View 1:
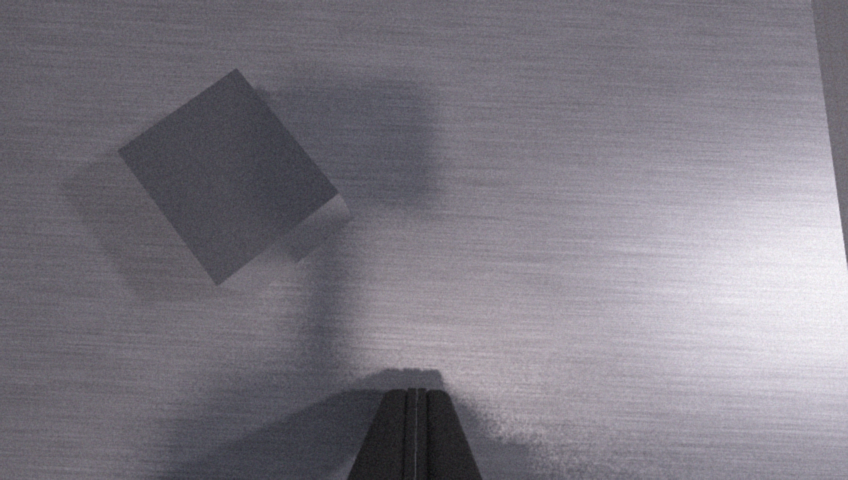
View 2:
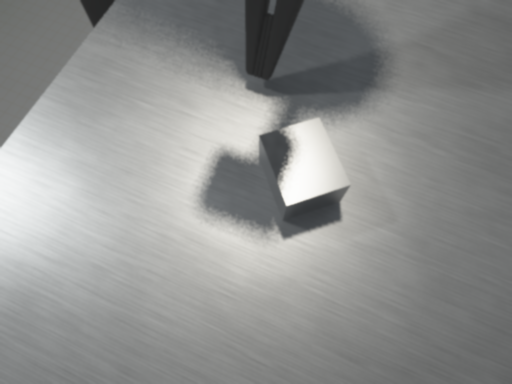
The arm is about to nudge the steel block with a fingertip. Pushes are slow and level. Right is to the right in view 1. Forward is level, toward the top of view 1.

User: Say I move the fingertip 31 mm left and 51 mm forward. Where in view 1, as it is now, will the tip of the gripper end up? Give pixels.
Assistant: (294, 186)

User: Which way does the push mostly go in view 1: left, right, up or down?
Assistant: up

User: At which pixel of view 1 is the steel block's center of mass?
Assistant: (246, 188)

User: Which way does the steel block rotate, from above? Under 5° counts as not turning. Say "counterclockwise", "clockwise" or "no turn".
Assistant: counterclockwise
